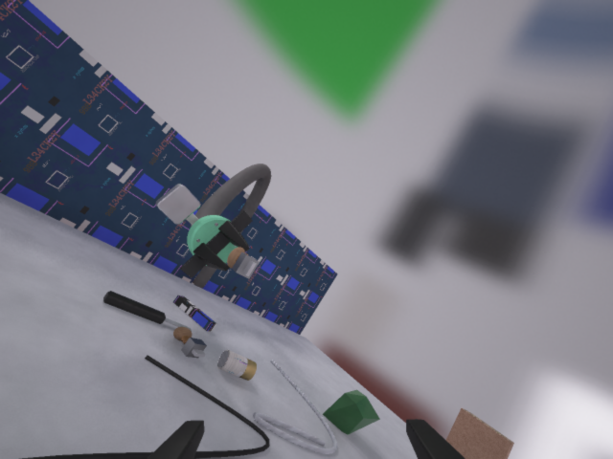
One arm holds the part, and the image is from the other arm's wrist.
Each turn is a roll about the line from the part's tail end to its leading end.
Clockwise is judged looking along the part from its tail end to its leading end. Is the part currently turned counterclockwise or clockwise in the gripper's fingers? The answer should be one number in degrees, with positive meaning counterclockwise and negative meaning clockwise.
-16
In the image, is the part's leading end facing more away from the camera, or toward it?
Toward
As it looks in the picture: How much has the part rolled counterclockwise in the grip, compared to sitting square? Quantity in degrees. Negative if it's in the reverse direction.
+16
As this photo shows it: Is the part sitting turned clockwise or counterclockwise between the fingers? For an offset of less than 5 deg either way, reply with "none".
Counterclockwise
